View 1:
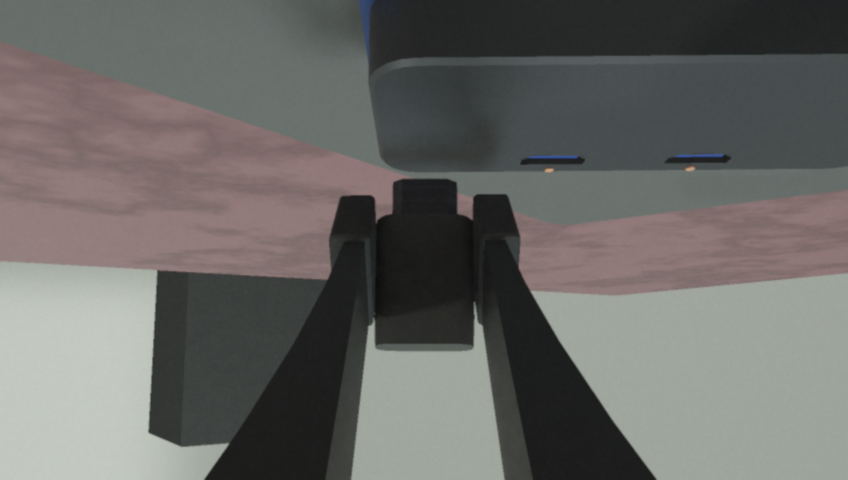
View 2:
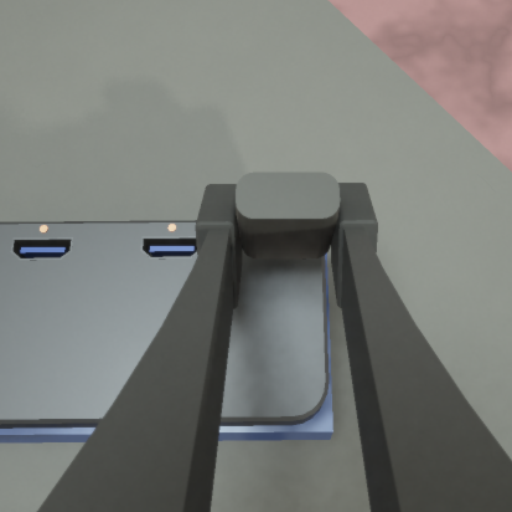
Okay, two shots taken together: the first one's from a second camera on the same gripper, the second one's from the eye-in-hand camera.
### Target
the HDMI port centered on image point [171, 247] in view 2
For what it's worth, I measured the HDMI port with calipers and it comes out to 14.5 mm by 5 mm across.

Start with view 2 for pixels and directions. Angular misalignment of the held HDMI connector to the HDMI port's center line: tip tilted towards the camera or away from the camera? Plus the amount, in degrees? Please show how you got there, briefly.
Tip at [285, 250]
30 mm back along its center line: [287, 206]
If it were straight, that would be at [285, 201]
The difference has a component of 5.4 px towards the camera
At about 4.66 px/mm, that's 5.4 / 4.66 = 1.2 mm
Its rear end leans asin(1.2 / 30) = 2° that way, so its tip points away from the camera
So: Away, 2°
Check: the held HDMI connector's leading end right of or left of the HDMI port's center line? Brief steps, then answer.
Tip at [285, 250], HDMI port at [171, 247]
Gap along the axis ≈ 6.2 mm
Pushed straight in, it lands at [285, 258]
Its miss has a component of 107.8 px right
Scale that way ≈ 3.97 px/mm
Offset = 107.8 / 3.97 = 27.2 mm
So: Right
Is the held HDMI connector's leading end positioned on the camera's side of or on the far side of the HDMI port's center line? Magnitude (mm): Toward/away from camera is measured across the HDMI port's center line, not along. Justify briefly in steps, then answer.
View 2: tip at [285, 250], HDMI port at [171, 247]
View 1: tip at [425, 182], HDMI port at [553, 160]
Let g be the gap along the axis, d the offset away from view 2's camera, and s the offset to the right in view 2
s ≈ 27.1 mm
In view 2 it looks -12.9 mm out along the axis: 0.37 g + 0.91 d - 0.21 s = -12.9
In view 1 it looks 2.4 mm out along the axis: 0.93 g + 0.37 d + 0.02 s = 2.4
Solving: g = 6.1 mm, d = -10.4 mm
So: Camera's side, 10.4 mm
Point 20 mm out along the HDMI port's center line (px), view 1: [558, 245]
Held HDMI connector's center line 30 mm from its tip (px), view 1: [424, 317]
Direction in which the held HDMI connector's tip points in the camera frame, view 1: [0.00, -0.95, 0.31]
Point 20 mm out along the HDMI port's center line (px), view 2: [156, 218]
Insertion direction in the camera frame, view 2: [0.00, 0.36, 0.93]
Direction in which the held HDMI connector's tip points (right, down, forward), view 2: [-0.01, 0.32, 0.95]
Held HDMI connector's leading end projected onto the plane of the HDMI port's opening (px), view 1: [424, 155]
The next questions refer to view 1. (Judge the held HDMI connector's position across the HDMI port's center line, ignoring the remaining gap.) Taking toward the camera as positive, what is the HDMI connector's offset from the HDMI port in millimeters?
6.3 mm
